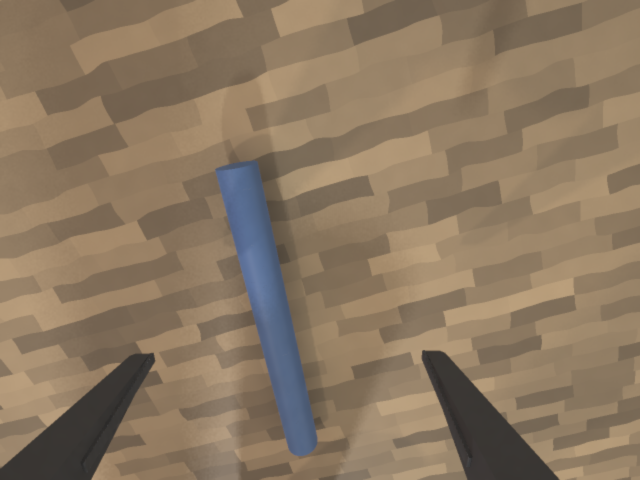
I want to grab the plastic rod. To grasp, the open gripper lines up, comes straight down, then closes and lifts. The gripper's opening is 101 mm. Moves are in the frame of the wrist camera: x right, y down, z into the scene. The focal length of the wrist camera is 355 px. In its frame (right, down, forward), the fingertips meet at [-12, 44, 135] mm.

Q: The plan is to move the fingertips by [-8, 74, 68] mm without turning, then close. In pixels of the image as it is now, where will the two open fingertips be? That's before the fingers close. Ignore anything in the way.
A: [195, 447] and [373, 445]

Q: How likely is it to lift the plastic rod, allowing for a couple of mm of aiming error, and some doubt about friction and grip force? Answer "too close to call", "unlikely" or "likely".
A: unlikely

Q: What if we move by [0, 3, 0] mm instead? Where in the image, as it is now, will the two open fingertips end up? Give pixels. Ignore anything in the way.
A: [154, 363] and [421, 360]

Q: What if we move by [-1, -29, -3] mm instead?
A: [147, 280] and [421, 279]

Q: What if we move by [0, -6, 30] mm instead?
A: [184, 322] and [403, 320]

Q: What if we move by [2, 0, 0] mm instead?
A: [160, 356] and [426, 354]

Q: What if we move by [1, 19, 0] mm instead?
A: [158, 408] and [425, 404]

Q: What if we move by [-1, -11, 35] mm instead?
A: [186, 309] and [398, 307]

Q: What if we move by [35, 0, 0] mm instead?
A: [247, 356] and [513, 354]
